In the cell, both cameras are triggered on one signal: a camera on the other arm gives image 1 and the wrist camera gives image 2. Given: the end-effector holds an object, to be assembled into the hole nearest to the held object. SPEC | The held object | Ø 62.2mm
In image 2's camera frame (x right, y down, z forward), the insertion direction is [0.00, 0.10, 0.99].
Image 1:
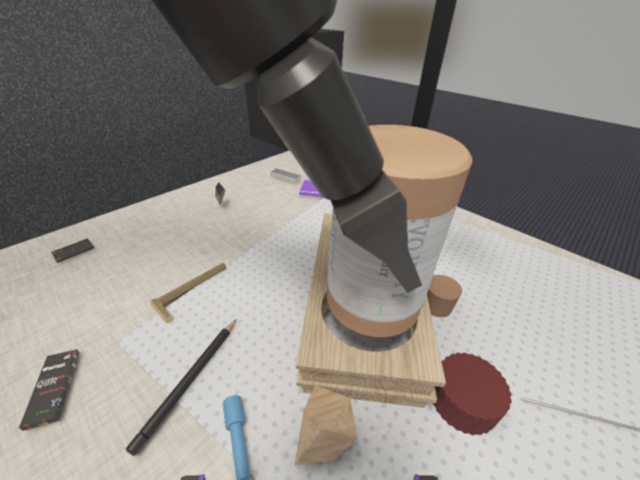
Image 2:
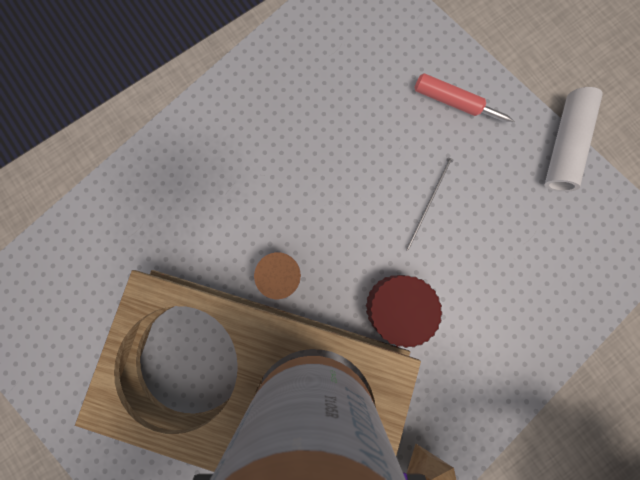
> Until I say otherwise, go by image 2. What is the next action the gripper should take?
Shift the object 2 mm away from the camera. Then push it straight in.

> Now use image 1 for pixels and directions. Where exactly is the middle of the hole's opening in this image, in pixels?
[368, 309]

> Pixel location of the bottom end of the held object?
[372, 299]

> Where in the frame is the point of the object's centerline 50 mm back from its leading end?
[384, 241]

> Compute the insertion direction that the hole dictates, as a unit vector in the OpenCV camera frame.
[-0.03, 0.79, 0.61]

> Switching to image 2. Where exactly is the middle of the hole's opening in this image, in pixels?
[313, 413]

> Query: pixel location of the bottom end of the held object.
[312, 418]

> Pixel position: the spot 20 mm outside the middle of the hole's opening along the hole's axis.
[312, 433]

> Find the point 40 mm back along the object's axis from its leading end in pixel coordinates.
[310, 469]

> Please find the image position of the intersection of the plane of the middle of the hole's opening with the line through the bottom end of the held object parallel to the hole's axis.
[313, 410]

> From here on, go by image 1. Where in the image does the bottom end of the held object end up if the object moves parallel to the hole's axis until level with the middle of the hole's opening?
[370, 308]
